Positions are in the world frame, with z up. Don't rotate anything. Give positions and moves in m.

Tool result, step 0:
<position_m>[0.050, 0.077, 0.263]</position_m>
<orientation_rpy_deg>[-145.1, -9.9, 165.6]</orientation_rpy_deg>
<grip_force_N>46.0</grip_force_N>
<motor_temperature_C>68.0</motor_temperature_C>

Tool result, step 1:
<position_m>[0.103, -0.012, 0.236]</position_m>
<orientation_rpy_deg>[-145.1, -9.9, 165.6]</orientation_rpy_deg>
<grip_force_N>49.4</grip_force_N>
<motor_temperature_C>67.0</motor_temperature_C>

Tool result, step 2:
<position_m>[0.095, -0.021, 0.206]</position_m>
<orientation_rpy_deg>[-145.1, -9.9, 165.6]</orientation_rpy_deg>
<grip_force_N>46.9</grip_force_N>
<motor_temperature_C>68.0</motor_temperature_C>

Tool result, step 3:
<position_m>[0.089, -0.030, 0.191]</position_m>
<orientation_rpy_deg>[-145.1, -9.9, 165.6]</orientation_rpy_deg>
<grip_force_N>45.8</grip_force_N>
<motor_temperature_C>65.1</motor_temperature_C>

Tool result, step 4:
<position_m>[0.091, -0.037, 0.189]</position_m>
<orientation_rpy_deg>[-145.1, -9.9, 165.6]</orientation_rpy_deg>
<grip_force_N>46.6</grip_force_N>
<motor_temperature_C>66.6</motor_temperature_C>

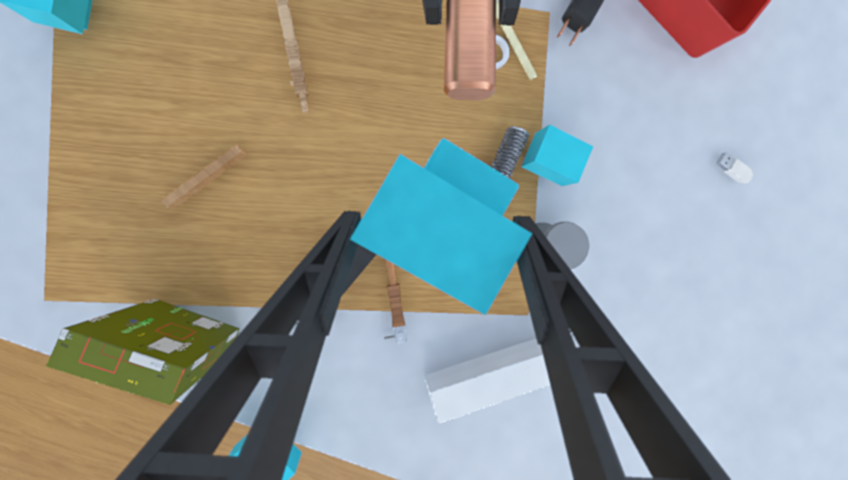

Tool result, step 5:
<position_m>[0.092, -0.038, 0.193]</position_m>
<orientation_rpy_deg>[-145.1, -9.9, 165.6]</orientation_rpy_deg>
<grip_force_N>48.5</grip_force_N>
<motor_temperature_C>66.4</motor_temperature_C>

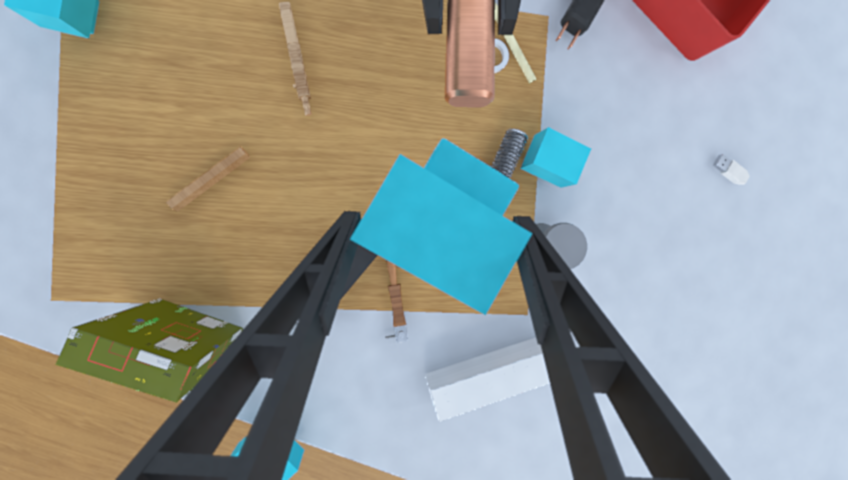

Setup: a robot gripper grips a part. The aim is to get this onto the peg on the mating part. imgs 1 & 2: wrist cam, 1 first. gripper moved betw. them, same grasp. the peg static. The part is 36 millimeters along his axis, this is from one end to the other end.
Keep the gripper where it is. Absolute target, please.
[0.092, -0.038, 0.193]

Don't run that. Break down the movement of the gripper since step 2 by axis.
[-0.003, -0.017, -0.013]
